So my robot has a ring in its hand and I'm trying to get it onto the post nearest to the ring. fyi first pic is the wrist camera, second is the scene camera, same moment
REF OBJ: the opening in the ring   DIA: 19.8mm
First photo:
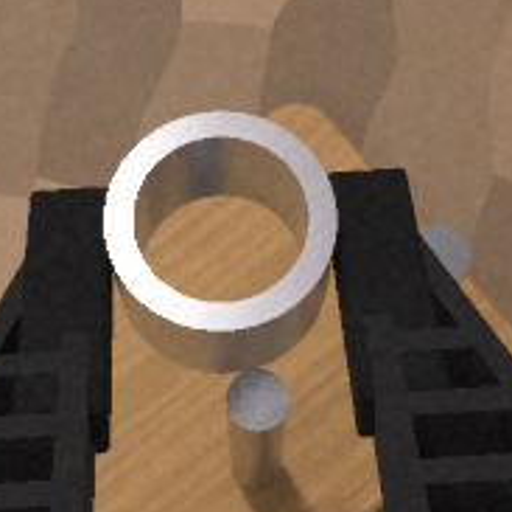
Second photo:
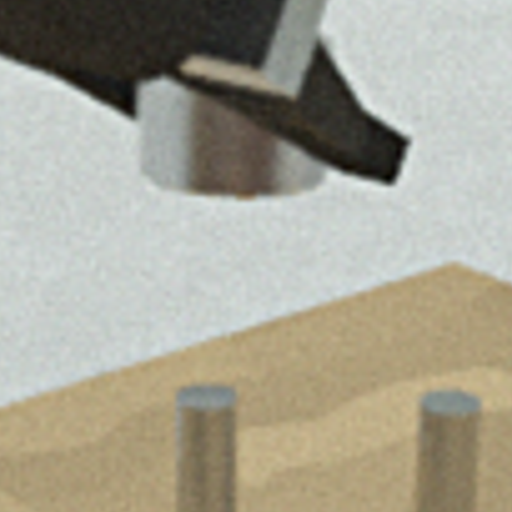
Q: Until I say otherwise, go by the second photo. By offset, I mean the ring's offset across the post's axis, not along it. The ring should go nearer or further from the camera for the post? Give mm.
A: Nearer, 10.5 mm.
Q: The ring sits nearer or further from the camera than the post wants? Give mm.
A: Further, 10.5 mm.
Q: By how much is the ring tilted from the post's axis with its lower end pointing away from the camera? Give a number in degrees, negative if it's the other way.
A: -2
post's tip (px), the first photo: (257, 399)
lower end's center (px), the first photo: (222, 270)
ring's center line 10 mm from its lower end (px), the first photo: (221, 243)
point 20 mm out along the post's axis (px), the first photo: (257, 368)
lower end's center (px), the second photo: (233, 171)
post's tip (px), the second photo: (206, 396)
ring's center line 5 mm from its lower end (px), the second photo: (234, 135)
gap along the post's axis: 28.8 mm
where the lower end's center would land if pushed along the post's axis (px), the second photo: (231, 366)
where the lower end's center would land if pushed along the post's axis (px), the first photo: (226, 327)
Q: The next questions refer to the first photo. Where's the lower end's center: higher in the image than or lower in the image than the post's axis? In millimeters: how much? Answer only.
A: 10.2 mm higher
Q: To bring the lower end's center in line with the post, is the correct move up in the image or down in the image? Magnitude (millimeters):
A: 10.2 mm down
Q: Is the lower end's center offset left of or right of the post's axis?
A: left
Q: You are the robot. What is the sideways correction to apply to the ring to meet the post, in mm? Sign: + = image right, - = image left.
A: +4.2 mm
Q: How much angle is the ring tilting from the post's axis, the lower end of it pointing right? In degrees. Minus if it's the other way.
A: 0
